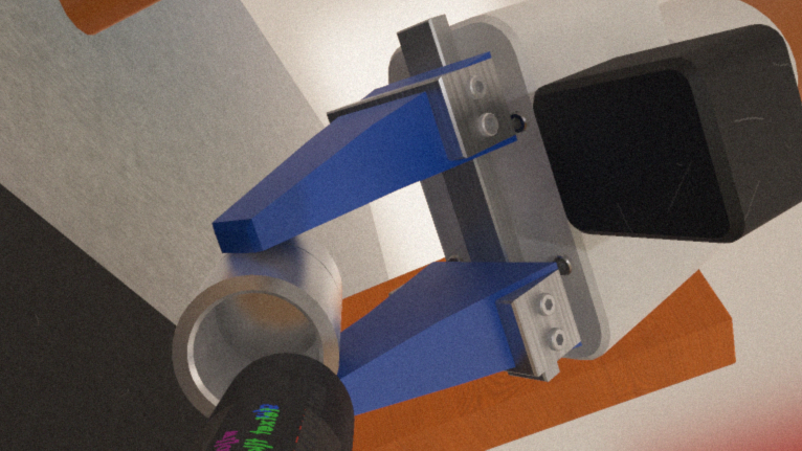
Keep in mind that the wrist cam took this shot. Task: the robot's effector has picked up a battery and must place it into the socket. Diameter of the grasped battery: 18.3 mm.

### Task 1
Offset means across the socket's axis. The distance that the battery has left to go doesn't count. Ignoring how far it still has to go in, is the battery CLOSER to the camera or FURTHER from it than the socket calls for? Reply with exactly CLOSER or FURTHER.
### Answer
CLOSER

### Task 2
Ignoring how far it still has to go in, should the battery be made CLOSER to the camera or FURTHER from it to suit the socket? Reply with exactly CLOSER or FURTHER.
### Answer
FURTHER

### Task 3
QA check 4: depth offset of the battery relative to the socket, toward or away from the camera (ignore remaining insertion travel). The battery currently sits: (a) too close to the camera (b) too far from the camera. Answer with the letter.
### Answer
a

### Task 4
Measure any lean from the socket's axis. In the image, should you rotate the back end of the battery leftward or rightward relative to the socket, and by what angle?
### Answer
Rightward, 4°

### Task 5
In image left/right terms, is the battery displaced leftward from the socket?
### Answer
No

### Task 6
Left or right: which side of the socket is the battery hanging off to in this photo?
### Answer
right

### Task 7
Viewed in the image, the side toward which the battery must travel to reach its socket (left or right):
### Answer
Left

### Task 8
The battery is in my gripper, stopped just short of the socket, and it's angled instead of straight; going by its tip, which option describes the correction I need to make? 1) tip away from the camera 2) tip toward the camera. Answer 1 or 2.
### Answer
2
